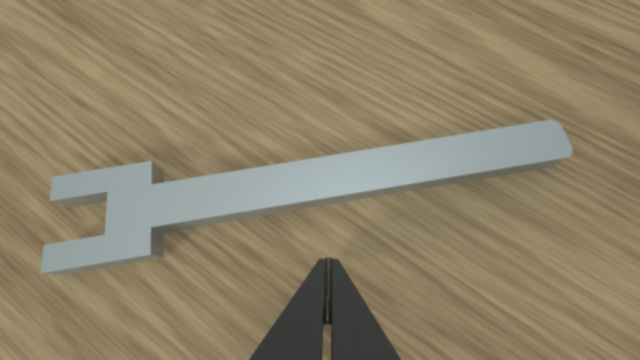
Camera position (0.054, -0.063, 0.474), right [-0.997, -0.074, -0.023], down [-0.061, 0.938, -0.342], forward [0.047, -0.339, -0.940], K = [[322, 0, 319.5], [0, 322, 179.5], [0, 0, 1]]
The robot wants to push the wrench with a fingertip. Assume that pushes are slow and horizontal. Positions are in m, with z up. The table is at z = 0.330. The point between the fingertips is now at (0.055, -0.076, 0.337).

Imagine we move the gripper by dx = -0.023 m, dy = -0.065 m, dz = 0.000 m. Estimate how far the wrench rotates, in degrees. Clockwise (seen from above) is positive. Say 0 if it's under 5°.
-16

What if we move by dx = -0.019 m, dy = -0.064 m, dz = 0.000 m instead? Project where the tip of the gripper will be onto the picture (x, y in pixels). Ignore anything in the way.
(377, 129)

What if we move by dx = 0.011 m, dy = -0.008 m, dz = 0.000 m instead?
(302, 243)
